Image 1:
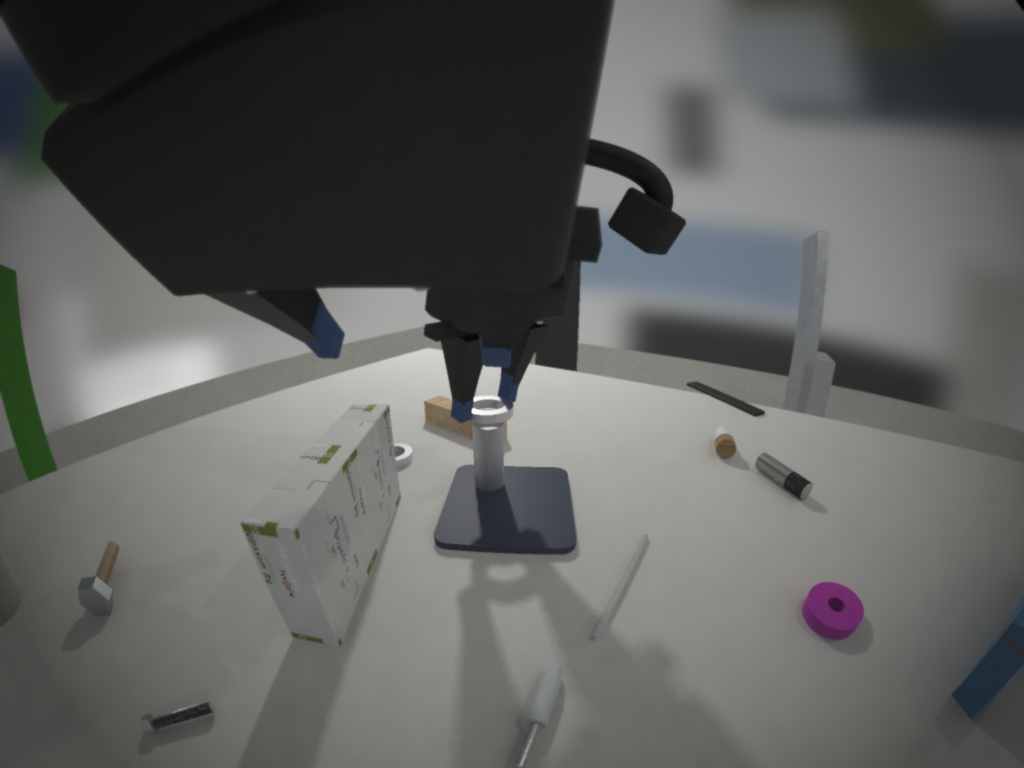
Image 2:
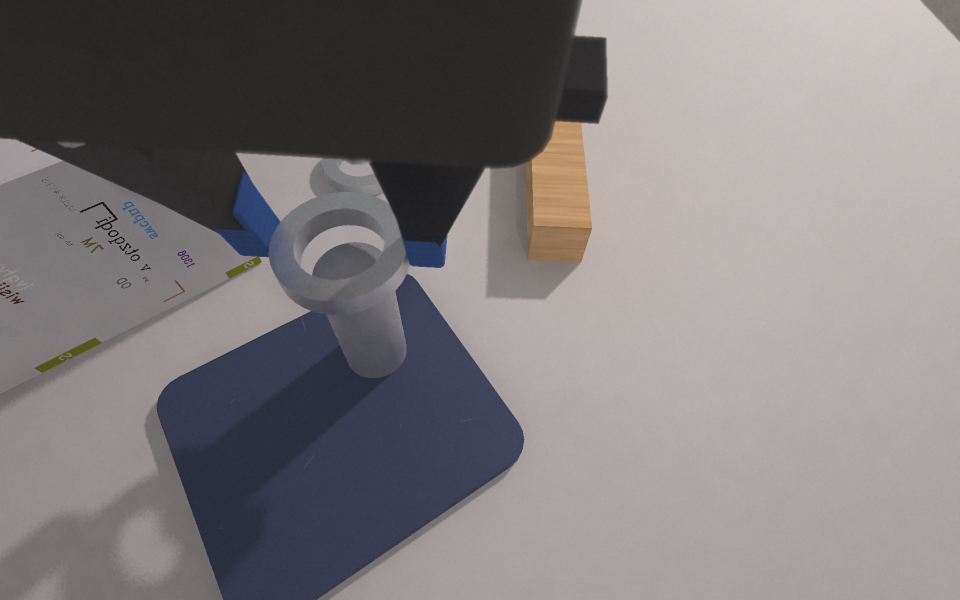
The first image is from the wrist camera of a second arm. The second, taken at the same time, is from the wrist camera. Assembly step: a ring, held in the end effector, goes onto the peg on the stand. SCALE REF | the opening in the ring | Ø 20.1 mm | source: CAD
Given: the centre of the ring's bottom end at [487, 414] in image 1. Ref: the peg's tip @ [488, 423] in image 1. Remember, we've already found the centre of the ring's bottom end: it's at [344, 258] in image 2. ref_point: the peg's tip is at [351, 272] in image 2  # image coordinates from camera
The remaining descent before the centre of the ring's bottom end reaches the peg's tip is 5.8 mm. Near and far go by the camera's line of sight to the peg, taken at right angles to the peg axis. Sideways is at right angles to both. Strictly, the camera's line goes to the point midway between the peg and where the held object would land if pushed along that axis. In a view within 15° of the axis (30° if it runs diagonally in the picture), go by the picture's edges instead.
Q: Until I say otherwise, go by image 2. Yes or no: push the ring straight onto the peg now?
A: Yes. It's lined up and straight, so slide it straight on.
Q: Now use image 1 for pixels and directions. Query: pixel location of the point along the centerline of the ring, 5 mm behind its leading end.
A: [487, 406]
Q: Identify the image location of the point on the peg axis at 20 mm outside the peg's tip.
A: [487, 391]
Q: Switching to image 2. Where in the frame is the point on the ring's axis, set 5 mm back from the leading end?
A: [340, 245]
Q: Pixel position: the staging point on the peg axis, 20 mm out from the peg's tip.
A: [333, 217]
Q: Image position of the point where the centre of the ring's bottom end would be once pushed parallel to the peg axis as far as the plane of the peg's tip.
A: [349, 273]
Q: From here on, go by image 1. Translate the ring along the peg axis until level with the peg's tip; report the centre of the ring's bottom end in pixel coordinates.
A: [487, 423]
